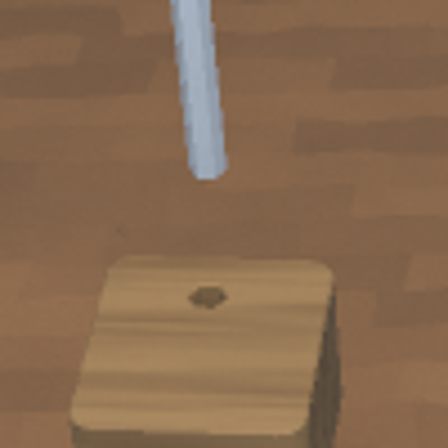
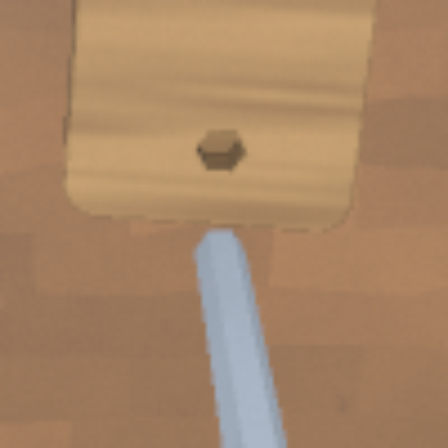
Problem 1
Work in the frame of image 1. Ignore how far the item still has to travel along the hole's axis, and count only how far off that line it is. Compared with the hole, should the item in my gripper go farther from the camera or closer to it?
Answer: It should go closer to the camera.

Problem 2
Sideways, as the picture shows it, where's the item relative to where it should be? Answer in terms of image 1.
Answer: Too far right

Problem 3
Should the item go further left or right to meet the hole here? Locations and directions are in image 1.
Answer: left
